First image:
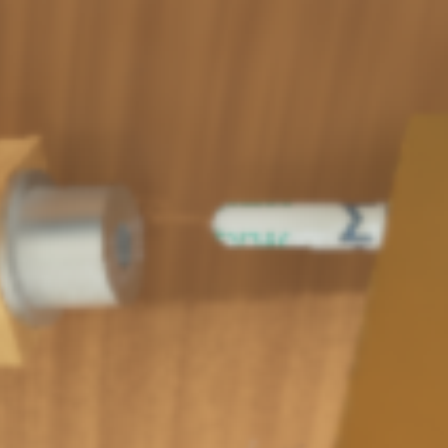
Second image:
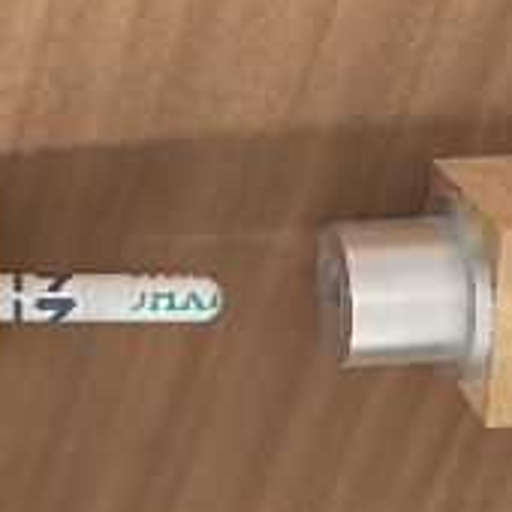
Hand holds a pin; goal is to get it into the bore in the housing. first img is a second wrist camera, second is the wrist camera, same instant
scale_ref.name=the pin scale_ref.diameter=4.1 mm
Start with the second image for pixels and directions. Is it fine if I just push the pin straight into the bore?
No. Tilt the pin's rear end 3° toward the bottom of the picture, pivoting on its tip. Shift the pin 2.3 mm toward the viewer. Then guide it straight in.
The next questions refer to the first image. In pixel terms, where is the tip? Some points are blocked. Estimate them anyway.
(214, 224)
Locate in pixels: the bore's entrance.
(123, 245)
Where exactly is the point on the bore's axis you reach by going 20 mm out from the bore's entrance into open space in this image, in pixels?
(316, 236)
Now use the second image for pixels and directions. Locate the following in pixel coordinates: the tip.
(221, 298)
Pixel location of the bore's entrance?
(334, 294)
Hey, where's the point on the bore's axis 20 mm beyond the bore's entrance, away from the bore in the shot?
(101, 308)
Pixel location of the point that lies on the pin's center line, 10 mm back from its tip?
(107, 298)
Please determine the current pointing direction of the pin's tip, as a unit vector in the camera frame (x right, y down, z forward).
[1.00, 0.00, 0.00]
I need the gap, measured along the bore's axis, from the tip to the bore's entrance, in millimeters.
9.3
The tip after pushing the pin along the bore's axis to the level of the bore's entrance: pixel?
(328, 291)
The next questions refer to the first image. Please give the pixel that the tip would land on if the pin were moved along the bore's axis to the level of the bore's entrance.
(128, 228)
